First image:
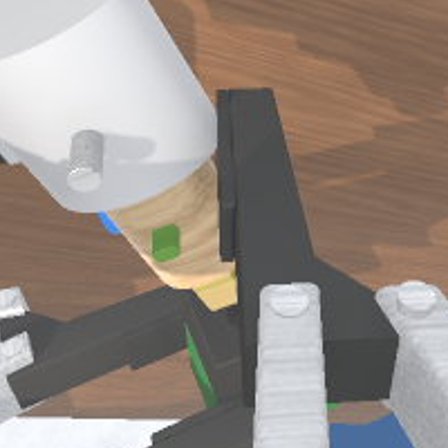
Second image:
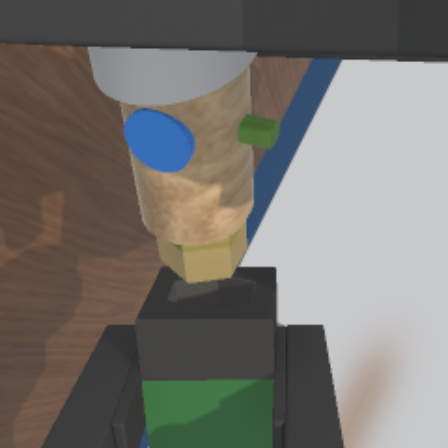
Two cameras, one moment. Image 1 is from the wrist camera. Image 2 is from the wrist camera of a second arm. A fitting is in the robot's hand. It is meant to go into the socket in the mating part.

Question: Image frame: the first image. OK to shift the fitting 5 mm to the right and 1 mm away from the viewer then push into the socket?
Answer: Not yet. Tilt the fitting's rear end 20° to the right and 8° away from the viewer, pivoting on its tip. Turn it 17° anticlockwise, as seen from its rear end. Then make that move, and push it straight in.
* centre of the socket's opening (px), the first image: x=257, y=301
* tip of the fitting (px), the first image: x=228, y=278
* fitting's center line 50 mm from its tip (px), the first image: x=103, y=112
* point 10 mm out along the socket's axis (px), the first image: x=255, y=266
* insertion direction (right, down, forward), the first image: [0.01, 0.85, 0.53]
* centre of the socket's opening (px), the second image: x=212, y=290
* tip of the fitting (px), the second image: x=204, y=256
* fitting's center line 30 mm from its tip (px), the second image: x=188, y=103
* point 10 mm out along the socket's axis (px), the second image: x=209, y=240
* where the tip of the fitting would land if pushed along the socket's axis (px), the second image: x=207, y=302
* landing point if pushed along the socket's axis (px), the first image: x=230, y=308
